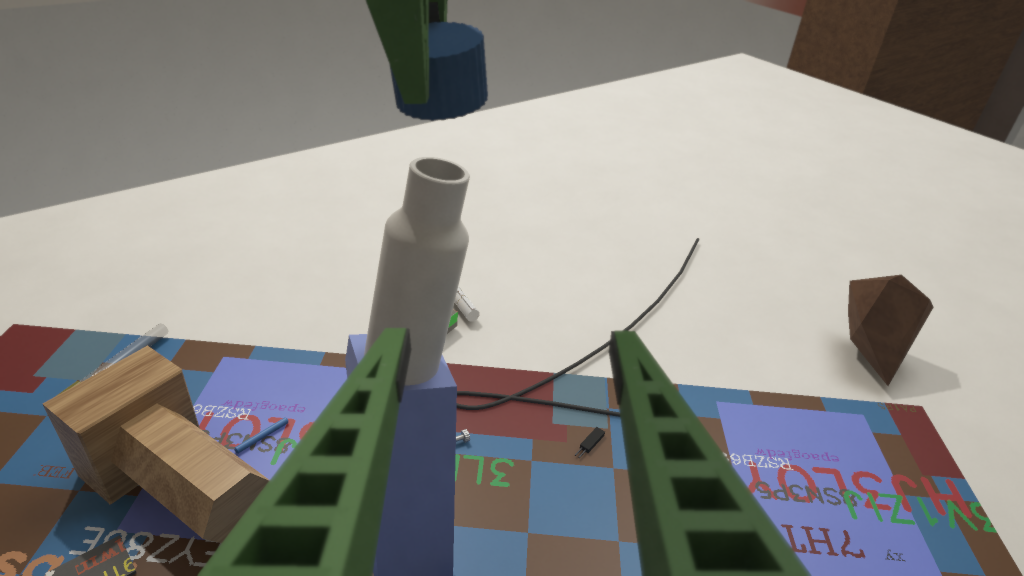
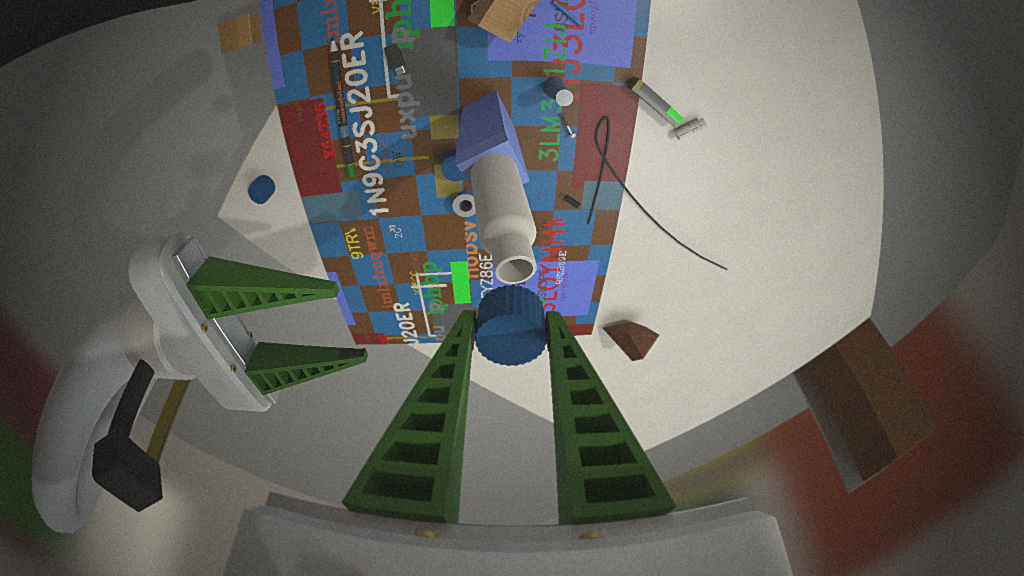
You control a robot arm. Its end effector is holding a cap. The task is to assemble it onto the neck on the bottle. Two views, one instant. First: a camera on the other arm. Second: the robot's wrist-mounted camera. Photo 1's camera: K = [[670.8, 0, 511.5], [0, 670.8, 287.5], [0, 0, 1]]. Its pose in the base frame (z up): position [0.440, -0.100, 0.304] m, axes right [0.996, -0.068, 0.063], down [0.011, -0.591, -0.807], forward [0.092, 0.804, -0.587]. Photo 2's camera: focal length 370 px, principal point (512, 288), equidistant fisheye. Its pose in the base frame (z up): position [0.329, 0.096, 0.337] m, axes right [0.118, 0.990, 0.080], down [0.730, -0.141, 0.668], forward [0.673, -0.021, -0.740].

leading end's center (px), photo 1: (442, 99)
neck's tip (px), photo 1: (440, 169)
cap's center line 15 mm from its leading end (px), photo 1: (436, 48)
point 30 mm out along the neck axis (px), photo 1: (459, 75)
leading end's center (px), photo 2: (511, 311)
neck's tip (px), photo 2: (515, 271)
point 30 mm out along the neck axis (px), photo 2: (528, 326)
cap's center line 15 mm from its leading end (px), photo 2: (510, 337)
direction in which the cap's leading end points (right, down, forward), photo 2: [0.01, -0.59, 0.81]
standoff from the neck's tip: 24 mm
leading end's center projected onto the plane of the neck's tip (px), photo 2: (502, 267)
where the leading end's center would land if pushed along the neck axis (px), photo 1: (427, 173)
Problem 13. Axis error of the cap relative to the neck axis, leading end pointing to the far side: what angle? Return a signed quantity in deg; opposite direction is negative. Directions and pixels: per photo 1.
+9
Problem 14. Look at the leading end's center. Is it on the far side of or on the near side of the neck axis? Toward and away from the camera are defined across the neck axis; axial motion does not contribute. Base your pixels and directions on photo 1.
near side
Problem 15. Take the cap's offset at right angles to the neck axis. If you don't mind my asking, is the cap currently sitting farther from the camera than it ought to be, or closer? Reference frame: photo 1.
closer
